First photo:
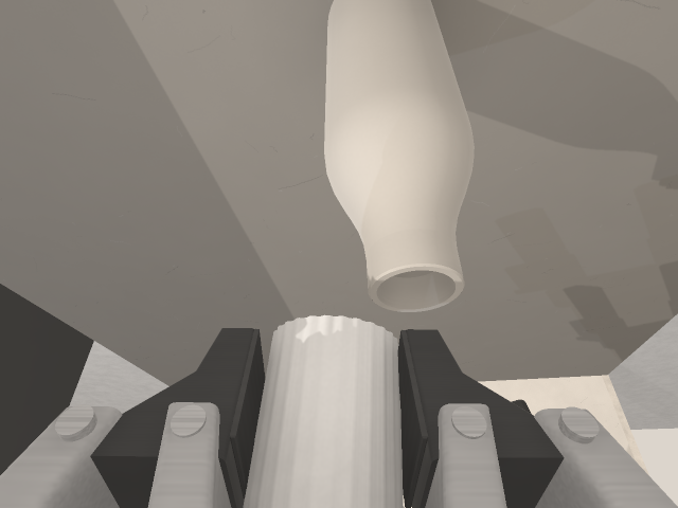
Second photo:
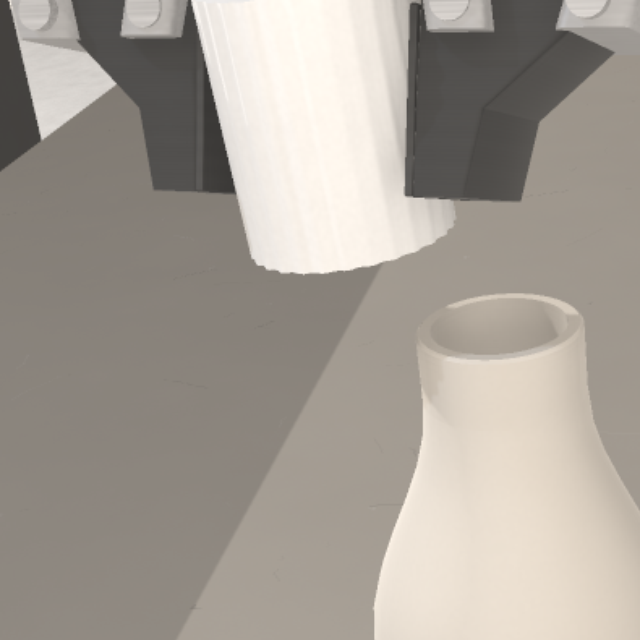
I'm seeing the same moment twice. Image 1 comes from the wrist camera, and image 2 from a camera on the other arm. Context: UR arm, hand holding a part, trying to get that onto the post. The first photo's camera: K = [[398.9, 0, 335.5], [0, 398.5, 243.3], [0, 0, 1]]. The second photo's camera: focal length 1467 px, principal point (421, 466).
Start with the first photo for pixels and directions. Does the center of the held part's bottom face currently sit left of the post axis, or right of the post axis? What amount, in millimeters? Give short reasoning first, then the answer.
Leading end at (335, 343), post at (415, 291)
Gap along the axis ≈ 11.6 mm
Pushed straight on, it lands at (335, 293)
Its miss has a component of 80.2 px left
Scale that way ≈ 4.57 px/mm
Offset = 80.2 / 4.57 = 17.5 mm
Answer: 17.5 mm left
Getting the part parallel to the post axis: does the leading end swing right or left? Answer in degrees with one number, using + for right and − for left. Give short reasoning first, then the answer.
Leading end at (335, 343)
20 mm back along its center line: (327, 453)
If it were straight, that would be at (335, 453)
The difference has a component of 7.7 px left
At about 5.72 px/mm, that's 7.7 / 5.72 = 1.3 mm
Its back end leans asin(1.3 / 20) = 4° that way, so its leading end points right
Answer: -4
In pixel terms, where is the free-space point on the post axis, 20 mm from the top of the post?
(428, 383)
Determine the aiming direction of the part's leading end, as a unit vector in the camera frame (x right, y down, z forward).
[0.07, -0.80, 0.59]
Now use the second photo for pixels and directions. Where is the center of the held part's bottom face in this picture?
(353, 234)
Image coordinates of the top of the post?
(499, 325)
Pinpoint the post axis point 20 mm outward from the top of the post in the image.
(485, 167)
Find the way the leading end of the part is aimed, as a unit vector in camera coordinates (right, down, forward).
[0.17, 0.87, 0.46]
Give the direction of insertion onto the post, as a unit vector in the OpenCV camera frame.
[0.10, 0.87, 0.48]
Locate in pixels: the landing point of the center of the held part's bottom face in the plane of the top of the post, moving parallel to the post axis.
(364, 321)
